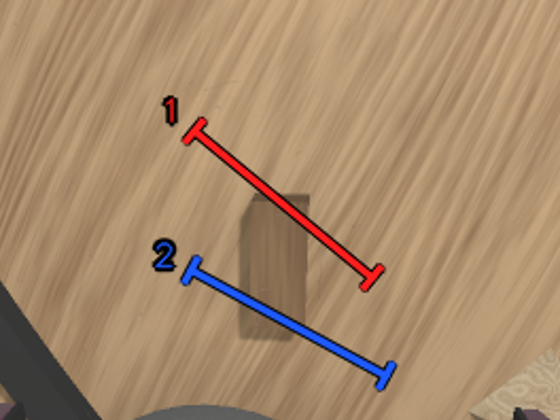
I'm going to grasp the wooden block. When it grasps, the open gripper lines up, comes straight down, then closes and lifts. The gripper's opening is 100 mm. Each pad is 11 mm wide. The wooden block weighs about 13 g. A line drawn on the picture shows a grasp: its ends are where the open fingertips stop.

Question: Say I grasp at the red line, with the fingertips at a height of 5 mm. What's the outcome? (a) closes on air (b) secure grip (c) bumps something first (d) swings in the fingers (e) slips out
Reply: e
